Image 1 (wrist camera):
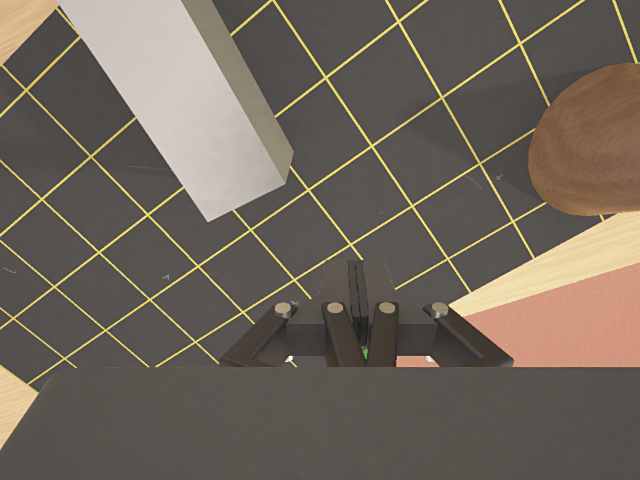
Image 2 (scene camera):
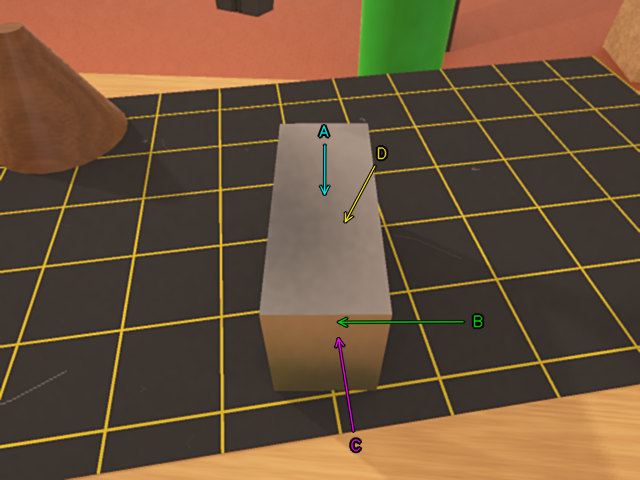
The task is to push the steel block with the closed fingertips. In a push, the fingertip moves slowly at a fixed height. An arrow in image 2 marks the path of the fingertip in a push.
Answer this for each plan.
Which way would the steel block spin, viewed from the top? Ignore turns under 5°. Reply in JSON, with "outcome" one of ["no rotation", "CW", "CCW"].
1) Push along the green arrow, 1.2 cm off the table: {"outcome": "CW"}
